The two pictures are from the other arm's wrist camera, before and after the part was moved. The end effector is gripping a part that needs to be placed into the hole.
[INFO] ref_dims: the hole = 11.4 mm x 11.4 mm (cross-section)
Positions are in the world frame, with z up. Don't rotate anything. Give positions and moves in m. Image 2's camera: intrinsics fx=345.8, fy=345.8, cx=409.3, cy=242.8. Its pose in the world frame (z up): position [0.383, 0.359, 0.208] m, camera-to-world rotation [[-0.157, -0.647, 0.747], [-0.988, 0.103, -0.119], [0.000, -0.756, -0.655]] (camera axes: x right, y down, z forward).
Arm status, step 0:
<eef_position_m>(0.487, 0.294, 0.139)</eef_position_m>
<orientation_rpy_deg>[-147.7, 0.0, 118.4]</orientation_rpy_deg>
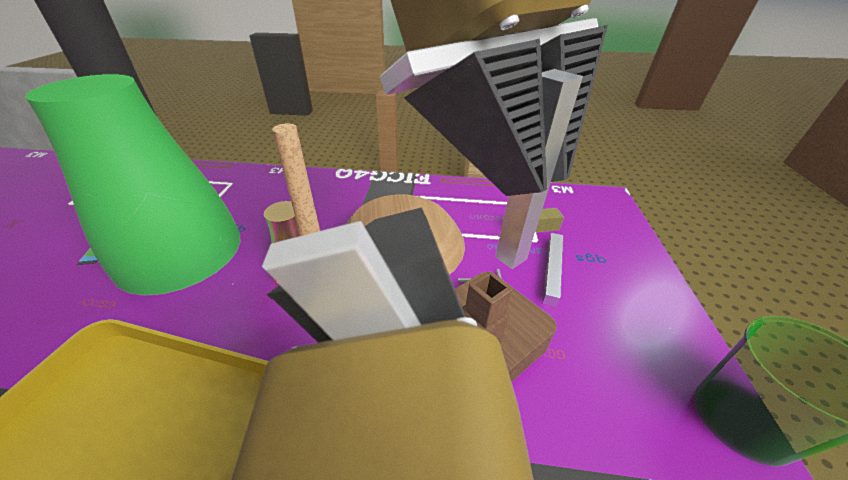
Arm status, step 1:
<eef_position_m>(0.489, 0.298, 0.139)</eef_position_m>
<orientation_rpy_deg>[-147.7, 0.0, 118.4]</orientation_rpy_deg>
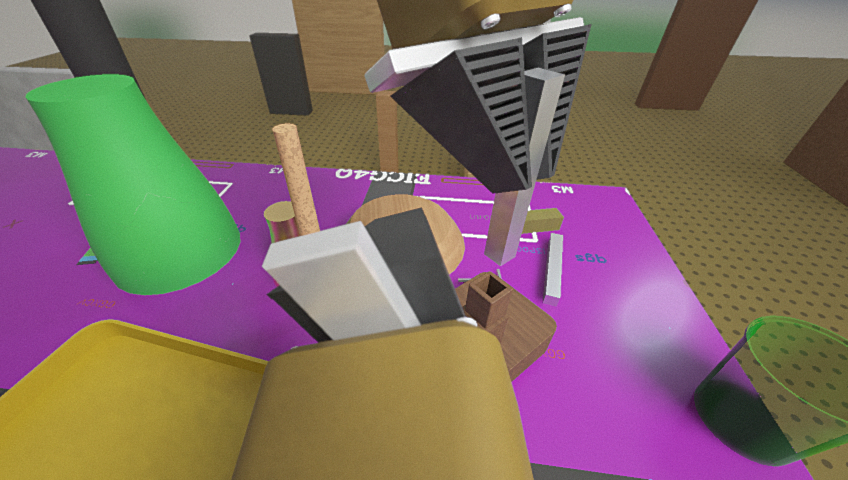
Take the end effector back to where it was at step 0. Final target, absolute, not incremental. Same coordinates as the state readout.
(0.487, 0.294, 0.139)
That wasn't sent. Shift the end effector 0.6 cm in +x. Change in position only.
(0.006, 0.000, 0.000)
